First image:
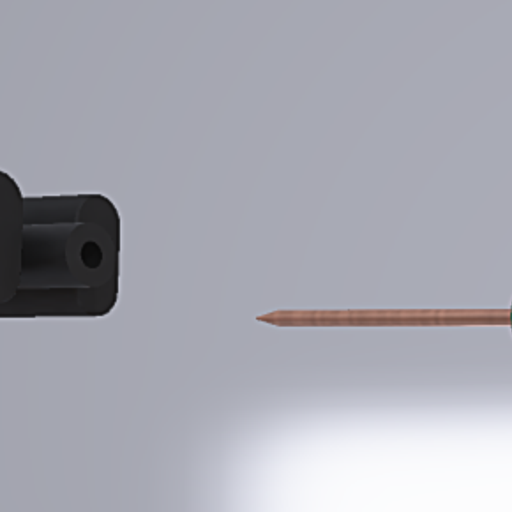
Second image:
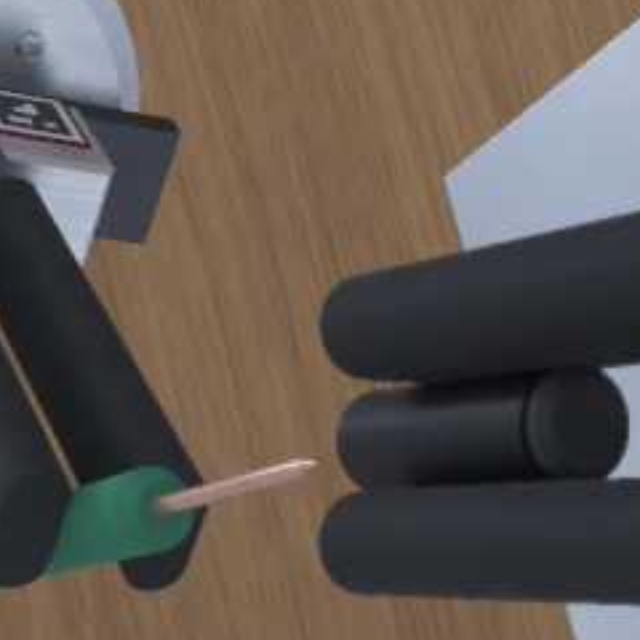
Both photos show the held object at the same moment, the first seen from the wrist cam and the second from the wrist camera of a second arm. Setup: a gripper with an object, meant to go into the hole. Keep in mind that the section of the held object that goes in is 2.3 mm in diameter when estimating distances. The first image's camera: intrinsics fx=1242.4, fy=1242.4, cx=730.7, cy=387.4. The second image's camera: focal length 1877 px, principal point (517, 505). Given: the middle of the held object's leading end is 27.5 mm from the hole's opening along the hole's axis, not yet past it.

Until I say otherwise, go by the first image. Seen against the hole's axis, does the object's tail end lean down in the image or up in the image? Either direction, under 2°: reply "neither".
neither

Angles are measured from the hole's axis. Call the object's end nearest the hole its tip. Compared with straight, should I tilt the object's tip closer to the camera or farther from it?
Farther from the camera.

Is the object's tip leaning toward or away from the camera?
It's leaning toward the camera.

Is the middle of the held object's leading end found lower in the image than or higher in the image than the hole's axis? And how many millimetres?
lower, 9.2 mm

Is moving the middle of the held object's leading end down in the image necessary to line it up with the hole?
no

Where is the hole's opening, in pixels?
(91, 254)

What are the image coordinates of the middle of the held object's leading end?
(256, 318)

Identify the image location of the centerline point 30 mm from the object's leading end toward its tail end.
(465, 317)

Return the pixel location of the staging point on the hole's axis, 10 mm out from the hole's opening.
(149, 253)

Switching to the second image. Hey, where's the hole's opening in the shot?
(381, 442)

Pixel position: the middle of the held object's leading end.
(317, 463)

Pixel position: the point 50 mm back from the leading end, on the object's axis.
(118, 518)

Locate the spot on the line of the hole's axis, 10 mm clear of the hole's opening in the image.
(324, 447)

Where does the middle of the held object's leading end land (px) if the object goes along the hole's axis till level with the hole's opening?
(467, 452)

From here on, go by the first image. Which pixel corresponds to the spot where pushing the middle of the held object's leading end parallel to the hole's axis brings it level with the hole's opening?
(92, 320)
